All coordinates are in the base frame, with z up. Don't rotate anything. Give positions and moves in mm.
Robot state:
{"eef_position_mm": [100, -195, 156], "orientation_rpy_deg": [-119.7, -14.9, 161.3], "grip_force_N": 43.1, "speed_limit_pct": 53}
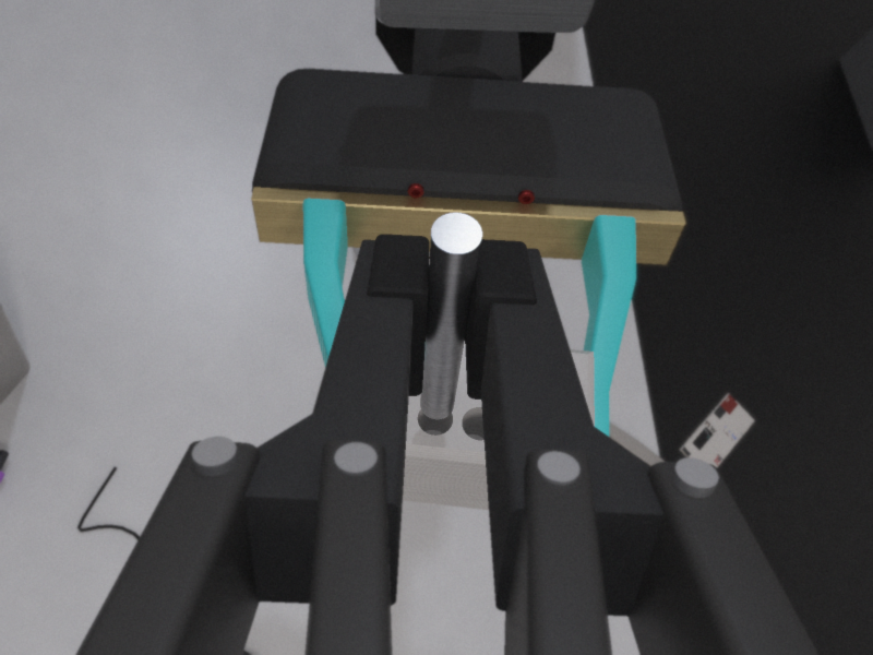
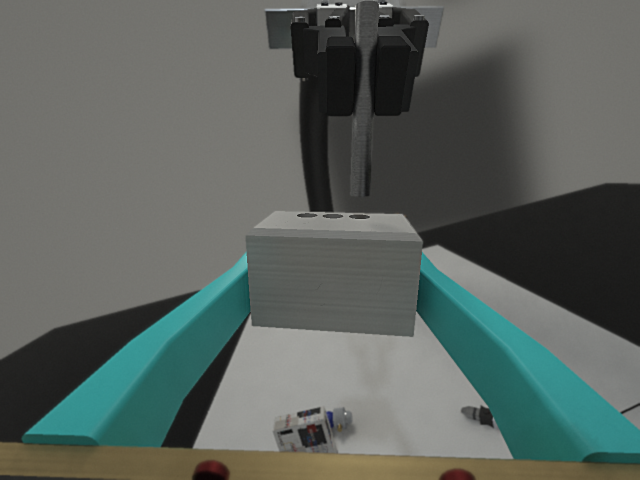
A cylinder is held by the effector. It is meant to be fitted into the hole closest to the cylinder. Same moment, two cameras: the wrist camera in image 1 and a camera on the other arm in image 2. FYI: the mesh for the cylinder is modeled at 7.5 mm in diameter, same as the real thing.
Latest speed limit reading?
53%
